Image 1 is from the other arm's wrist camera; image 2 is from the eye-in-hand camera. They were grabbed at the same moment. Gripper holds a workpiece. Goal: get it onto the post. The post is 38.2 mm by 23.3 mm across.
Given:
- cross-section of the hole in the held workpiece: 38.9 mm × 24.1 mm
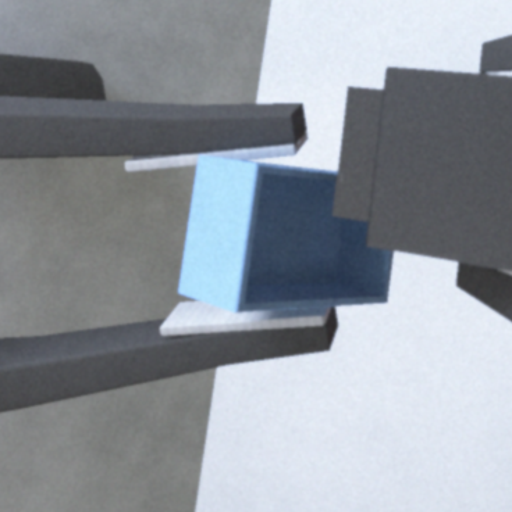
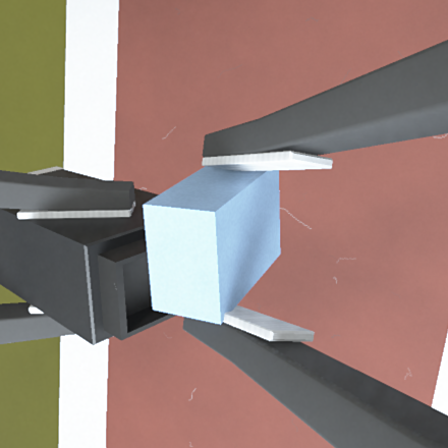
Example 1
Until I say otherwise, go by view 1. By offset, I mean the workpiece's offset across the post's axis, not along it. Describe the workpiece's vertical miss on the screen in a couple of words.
Too far down
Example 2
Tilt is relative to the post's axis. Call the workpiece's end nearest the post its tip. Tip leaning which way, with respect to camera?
Toward the camera.
